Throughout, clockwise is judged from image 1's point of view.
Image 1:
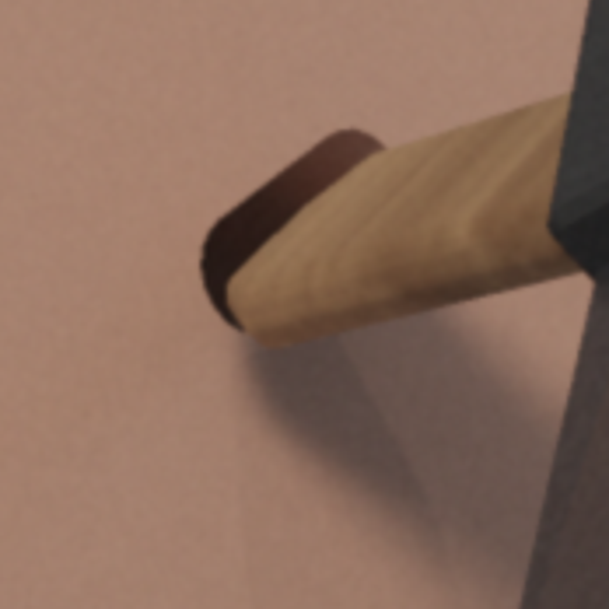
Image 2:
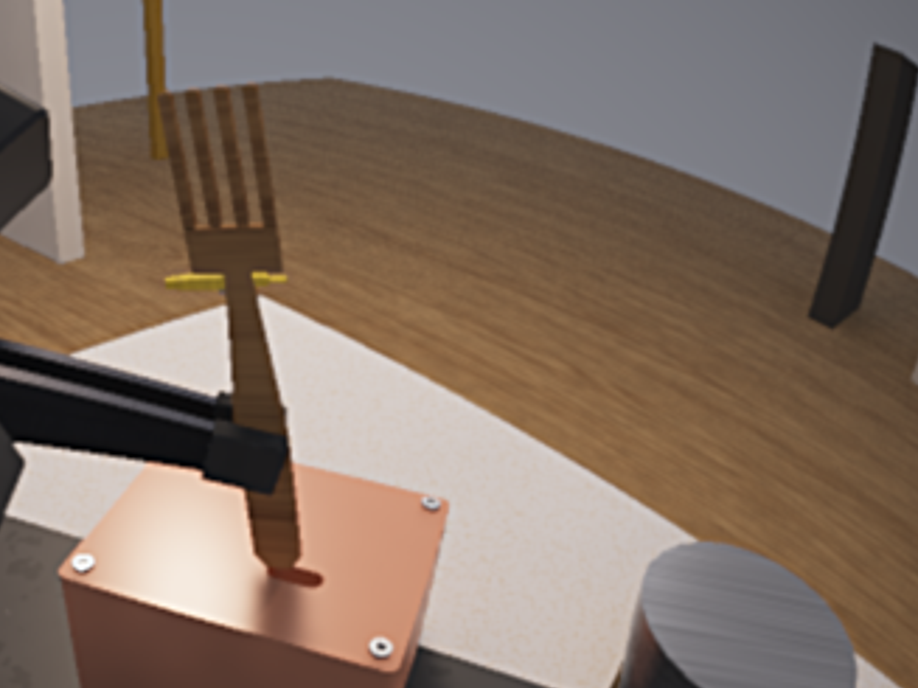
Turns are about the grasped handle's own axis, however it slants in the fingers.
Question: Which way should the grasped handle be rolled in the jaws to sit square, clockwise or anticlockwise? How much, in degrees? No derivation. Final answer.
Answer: anticlockwise, 12°

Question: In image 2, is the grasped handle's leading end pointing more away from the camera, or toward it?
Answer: away
